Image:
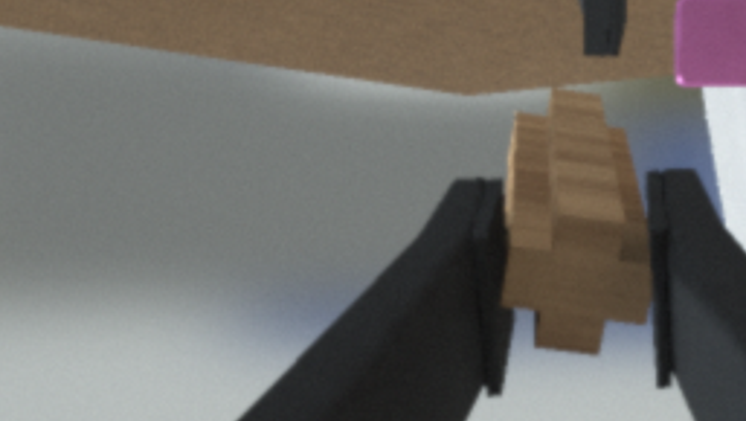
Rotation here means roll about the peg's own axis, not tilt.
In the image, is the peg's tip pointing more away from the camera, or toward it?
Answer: Away

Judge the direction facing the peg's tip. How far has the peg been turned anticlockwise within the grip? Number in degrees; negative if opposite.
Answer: 13

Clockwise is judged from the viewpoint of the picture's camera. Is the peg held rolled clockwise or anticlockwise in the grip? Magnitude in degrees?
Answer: Clockwise, 13 deg
